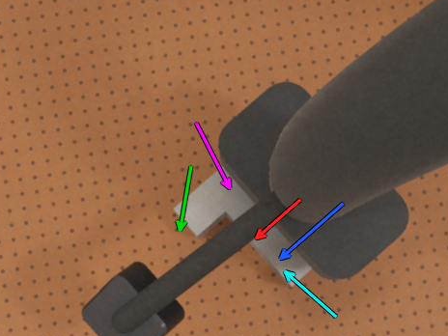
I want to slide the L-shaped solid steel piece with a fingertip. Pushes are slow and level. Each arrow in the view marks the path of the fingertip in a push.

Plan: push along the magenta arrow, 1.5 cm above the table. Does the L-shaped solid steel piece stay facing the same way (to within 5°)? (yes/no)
yes
